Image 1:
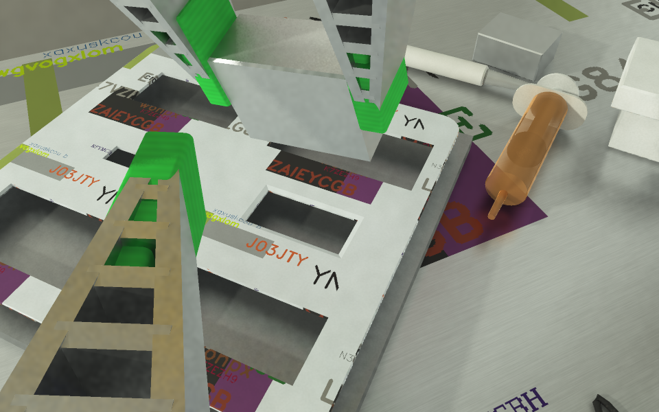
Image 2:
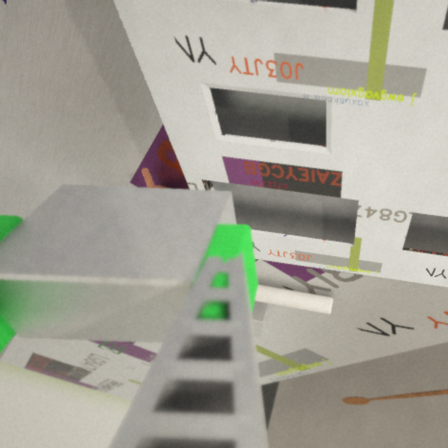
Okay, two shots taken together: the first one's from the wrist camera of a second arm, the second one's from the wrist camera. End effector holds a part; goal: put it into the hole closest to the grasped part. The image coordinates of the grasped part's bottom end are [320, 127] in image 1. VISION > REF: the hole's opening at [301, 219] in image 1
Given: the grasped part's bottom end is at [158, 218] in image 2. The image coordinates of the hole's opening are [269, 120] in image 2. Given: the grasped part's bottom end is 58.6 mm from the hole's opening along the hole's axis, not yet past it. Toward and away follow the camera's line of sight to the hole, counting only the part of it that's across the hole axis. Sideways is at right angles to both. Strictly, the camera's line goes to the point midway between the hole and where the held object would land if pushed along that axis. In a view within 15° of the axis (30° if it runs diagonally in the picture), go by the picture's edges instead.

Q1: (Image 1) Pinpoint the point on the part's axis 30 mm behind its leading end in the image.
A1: [291, 52]
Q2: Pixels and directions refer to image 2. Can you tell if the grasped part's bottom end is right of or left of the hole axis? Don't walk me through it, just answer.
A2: left
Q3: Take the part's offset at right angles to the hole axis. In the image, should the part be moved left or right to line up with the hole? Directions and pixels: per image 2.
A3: Right
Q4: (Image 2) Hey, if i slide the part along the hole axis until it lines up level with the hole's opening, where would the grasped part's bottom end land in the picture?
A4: [227, 92]
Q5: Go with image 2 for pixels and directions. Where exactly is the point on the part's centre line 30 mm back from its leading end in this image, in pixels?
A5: [107, 300]
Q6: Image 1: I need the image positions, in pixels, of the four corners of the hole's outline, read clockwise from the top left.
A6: [268, 188], [357, 218], [338, 253], [244, 219]
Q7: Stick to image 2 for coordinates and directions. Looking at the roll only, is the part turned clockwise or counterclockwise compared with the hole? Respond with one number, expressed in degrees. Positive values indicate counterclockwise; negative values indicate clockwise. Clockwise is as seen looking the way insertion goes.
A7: 0
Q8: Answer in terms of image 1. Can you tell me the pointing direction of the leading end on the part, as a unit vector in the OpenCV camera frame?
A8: [0.23, 0.53, 0.81]
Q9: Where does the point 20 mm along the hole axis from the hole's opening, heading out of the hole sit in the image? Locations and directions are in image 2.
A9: [254, 156]
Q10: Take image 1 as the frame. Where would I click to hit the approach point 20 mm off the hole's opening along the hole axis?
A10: [299, 184]
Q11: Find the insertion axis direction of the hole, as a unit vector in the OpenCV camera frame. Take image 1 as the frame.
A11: [0.00, 0.68, 0.73]
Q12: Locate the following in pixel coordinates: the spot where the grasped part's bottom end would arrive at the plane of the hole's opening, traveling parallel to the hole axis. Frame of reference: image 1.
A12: [322, 245]
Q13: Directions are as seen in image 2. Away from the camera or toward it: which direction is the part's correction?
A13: Away from the camera.
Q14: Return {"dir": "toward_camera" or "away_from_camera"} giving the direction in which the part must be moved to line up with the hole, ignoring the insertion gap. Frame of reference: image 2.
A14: {"dir": "away_from_camera"}
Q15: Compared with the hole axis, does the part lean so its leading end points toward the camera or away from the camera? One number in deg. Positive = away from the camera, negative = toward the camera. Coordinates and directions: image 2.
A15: 17
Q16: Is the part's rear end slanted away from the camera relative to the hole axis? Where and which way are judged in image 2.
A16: no
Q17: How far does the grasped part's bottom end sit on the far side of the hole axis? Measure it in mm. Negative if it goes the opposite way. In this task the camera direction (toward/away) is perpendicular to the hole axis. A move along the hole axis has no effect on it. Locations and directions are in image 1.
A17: -14
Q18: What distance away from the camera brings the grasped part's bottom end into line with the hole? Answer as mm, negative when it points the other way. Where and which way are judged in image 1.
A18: 14
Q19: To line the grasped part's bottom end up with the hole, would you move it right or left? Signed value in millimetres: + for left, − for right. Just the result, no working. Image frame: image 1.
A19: 8
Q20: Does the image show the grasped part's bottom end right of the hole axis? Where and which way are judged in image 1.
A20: yes
